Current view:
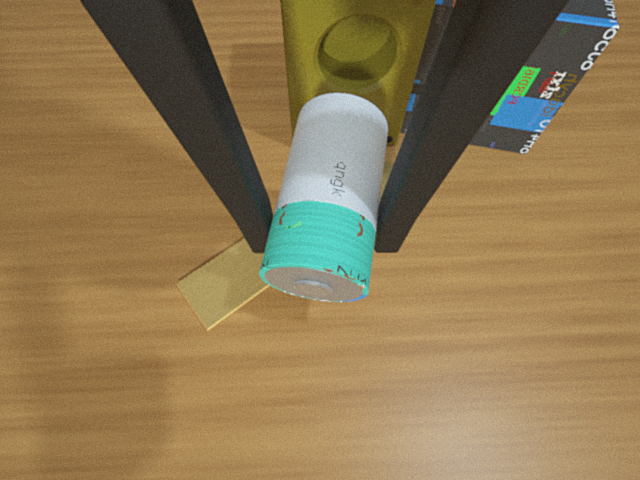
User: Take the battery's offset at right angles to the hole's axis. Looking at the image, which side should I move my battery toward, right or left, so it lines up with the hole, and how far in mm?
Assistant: Right, 8 mm
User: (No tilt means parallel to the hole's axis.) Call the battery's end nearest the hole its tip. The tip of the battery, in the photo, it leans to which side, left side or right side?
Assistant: right
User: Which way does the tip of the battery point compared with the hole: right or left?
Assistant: Right
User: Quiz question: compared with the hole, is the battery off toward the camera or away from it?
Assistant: Toward it
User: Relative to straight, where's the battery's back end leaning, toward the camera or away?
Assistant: It's leaning away from the camera.
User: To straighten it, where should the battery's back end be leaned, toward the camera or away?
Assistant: It should be leaned toward the camera.
